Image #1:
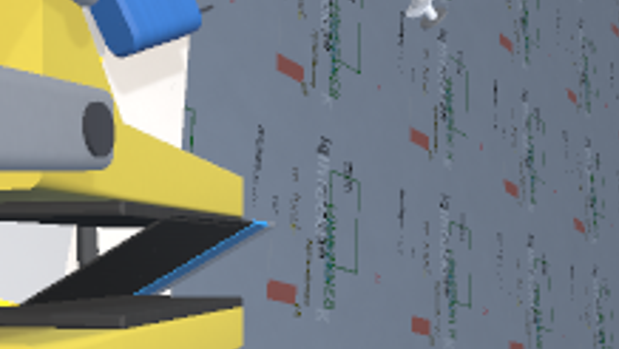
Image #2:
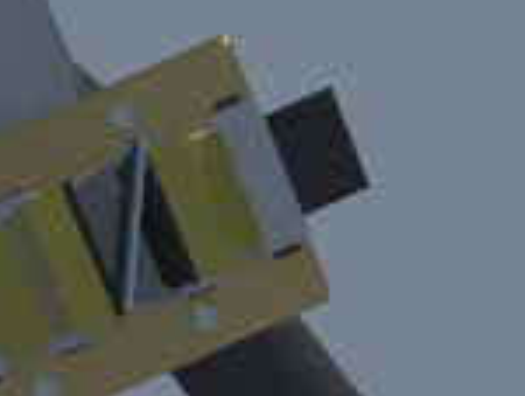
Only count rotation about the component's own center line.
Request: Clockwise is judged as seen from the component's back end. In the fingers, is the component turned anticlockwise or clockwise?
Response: Anticlockwise
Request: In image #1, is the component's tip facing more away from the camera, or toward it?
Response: Away
